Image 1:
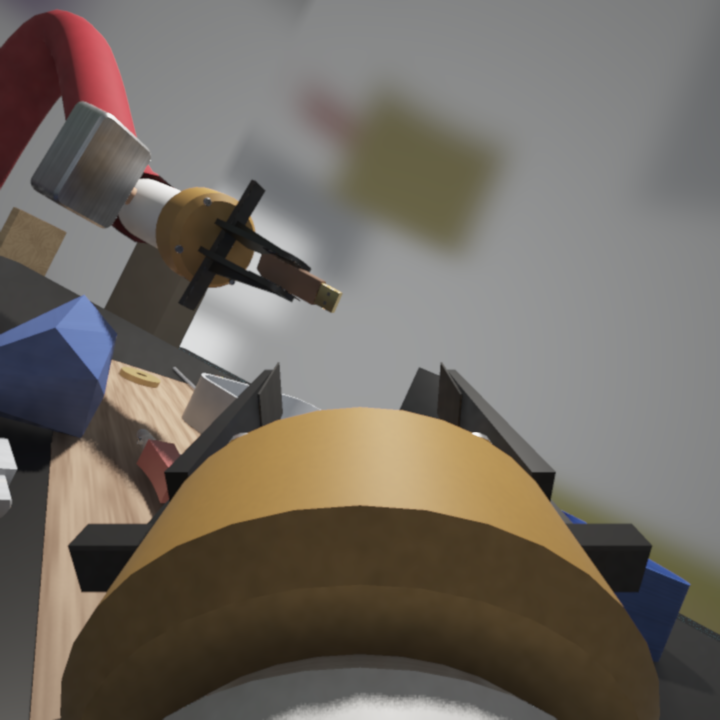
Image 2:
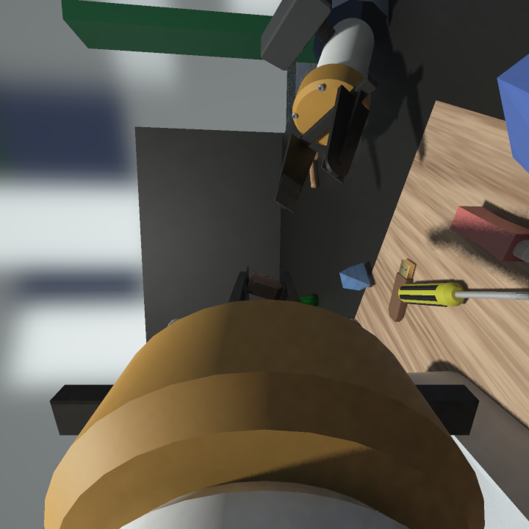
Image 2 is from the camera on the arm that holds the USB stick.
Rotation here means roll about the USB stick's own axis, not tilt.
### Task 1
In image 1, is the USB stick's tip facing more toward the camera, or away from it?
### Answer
Toward

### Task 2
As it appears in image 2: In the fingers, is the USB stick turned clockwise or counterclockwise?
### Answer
Clockwise

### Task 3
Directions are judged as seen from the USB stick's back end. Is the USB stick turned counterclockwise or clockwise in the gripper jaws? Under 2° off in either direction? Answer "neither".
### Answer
Clockwise

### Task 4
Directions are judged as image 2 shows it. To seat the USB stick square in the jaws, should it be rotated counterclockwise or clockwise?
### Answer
Counterclockwise

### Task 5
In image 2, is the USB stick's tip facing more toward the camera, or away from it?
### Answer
Away

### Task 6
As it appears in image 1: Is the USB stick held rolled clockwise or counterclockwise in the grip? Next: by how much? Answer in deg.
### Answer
19° counterclockwise
